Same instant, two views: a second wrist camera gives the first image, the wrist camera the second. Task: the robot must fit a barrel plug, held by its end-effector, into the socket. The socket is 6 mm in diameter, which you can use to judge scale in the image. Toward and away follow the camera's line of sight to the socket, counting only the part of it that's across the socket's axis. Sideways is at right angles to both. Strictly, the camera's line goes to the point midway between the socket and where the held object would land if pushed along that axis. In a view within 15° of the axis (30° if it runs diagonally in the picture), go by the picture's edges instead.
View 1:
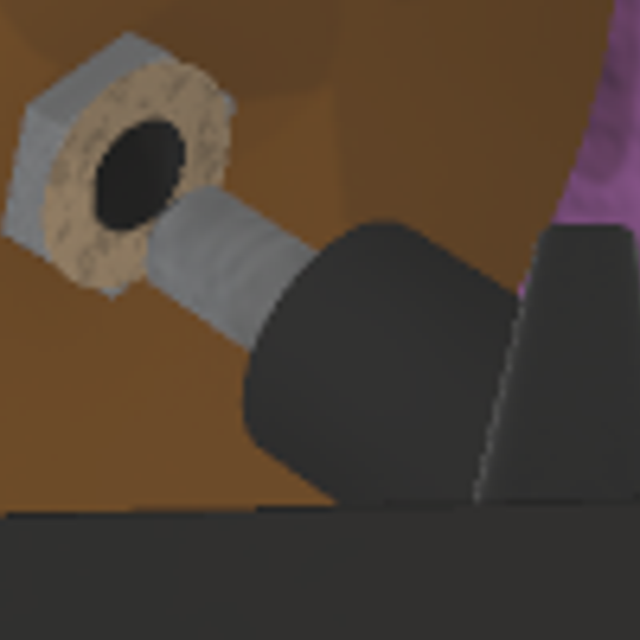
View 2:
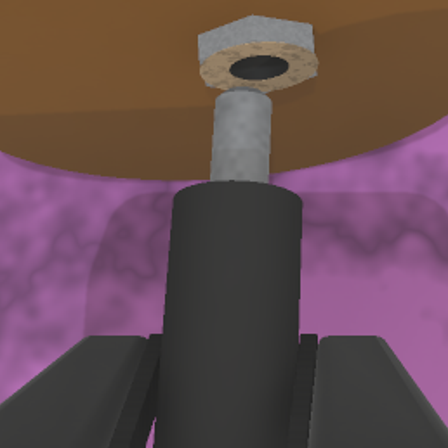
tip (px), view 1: (176,229)
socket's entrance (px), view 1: (138,175)
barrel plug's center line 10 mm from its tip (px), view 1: (321,327)
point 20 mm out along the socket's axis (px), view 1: (430,338)
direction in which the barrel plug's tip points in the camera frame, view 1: [-0.77, -0.36, 0.53]
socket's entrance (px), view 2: (259,67)
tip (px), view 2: (244,94)
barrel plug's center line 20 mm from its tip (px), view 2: (232,297)
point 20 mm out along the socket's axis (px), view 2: (273,264)
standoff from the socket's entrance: 3 mm
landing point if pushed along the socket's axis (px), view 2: (242,67)
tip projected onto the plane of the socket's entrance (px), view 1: (136,206)
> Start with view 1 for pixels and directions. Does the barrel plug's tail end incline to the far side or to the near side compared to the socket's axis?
far side
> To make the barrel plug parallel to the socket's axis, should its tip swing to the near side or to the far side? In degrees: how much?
far side, 5 degrees
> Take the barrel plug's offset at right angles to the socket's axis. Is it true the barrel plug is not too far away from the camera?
No
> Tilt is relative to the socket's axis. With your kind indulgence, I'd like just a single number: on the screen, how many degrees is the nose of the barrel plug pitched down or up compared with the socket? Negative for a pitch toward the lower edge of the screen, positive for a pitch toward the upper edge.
+3°
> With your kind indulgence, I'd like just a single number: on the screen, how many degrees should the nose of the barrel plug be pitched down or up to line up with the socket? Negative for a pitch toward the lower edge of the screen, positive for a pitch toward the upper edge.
-3°
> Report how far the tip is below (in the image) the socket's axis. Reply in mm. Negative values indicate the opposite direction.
1
